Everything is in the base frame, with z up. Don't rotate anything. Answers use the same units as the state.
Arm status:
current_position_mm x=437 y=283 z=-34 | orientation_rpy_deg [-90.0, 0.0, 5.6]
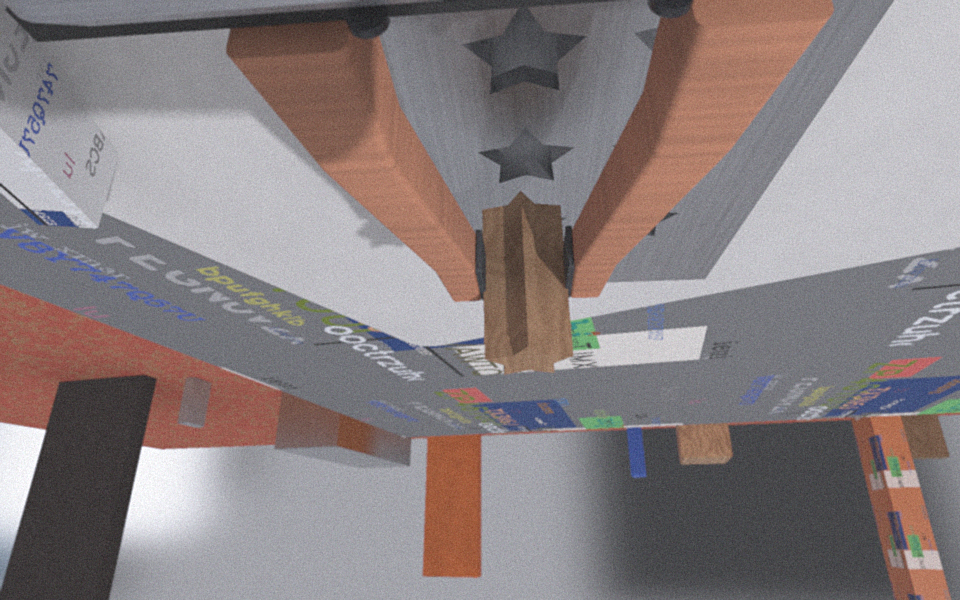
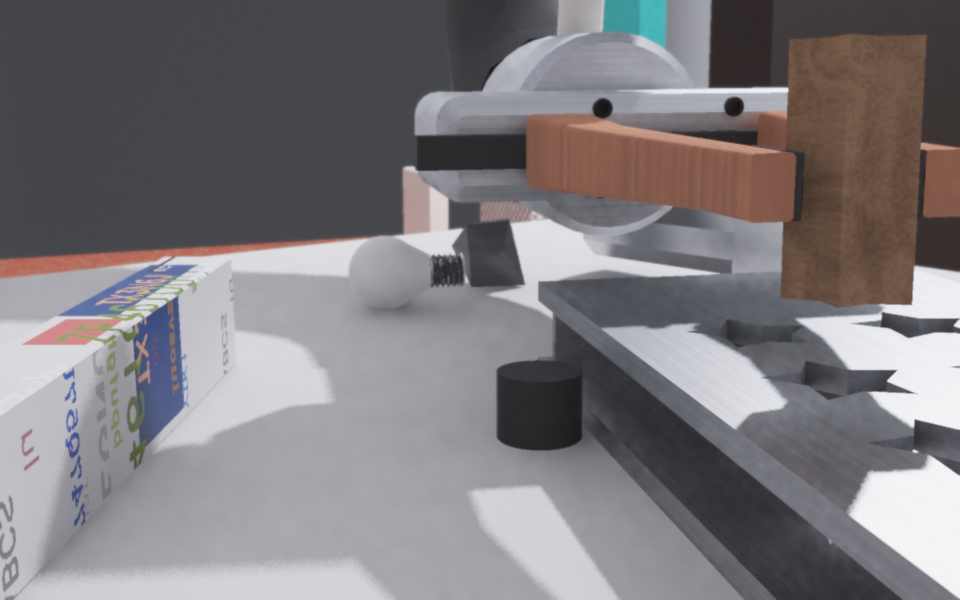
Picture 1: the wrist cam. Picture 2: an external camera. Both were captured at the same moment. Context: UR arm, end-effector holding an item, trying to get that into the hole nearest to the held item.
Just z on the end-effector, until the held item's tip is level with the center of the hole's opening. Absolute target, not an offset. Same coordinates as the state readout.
x=437 y=283 z=-50
